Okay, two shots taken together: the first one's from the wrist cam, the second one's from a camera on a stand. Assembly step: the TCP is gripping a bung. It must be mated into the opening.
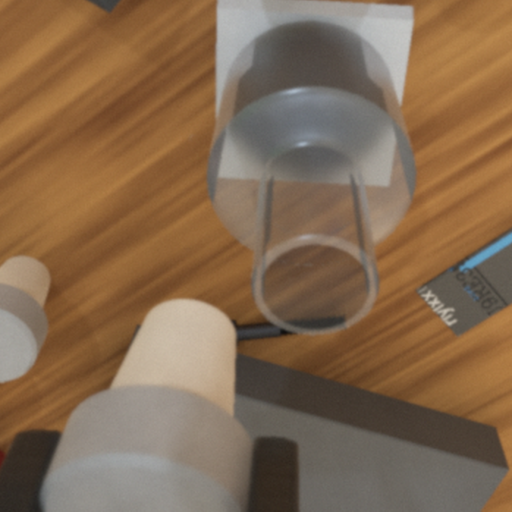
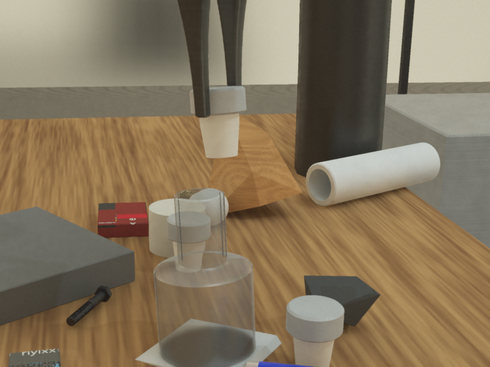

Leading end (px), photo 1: [189, 333]
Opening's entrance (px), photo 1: [315, 288]
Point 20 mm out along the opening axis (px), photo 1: [318, 372]
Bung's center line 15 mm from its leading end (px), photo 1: [169, 411]
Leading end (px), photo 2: [221, 155]
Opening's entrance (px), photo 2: [199, 194]
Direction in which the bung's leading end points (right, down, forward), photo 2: [0.06, 0.98, 0.17]
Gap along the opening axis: 1.34 cm
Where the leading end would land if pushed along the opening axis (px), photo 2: [223, 183]
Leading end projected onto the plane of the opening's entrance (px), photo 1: [199, 279]
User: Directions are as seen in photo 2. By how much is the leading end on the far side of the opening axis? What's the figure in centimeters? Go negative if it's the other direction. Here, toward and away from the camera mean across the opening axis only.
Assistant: +1.71
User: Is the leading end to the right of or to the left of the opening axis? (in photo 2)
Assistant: Right
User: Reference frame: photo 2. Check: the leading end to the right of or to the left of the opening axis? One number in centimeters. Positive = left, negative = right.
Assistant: -1.13
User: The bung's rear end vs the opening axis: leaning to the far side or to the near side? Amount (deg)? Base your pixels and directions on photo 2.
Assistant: 5° to the far side
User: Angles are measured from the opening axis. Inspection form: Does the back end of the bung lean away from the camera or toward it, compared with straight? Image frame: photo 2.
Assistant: The back end leans 5° away from the camera.
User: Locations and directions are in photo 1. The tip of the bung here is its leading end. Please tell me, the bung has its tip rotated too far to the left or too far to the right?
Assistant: Too far to the right.
